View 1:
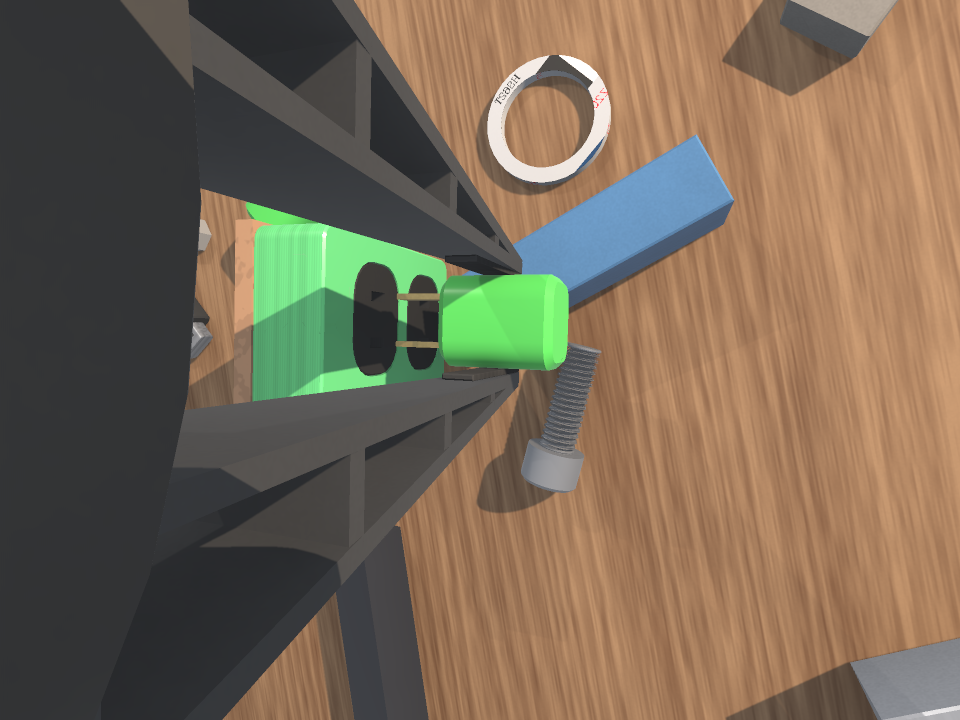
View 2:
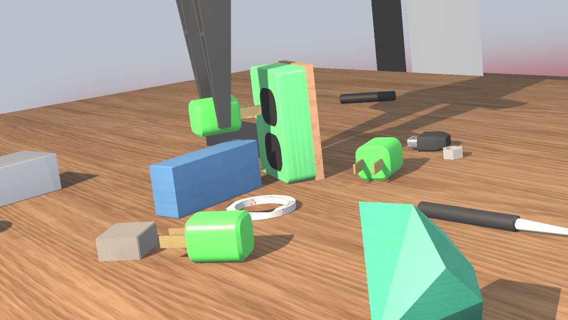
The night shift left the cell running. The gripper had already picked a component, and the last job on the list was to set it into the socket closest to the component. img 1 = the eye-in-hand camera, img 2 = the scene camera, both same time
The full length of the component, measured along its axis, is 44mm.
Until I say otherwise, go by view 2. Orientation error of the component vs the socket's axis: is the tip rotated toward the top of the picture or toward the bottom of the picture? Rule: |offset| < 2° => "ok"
ok
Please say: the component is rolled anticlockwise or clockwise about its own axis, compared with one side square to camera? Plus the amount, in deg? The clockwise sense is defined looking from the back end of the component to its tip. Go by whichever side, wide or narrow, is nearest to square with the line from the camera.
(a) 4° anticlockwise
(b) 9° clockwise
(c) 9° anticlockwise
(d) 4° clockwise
b
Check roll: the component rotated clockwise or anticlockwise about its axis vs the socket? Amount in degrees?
0°
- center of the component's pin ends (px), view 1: [400, 320]
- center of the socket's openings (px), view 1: [377, 319]
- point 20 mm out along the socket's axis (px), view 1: [443, 321]
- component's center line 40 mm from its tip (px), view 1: [543, 323]
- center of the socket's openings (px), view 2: [268, 107]
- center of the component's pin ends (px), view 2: [257, 108]
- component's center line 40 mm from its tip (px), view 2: [200, 117]
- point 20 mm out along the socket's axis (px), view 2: [239, 111]
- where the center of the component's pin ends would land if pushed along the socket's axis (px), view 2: [268, 106]
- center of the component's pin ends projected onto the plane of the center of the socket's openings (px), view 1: [377, 319]
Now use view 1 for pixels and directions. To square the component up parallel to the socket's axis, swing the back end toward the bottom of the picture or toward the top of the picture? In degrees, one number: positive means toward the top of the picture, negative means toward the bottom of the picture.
0
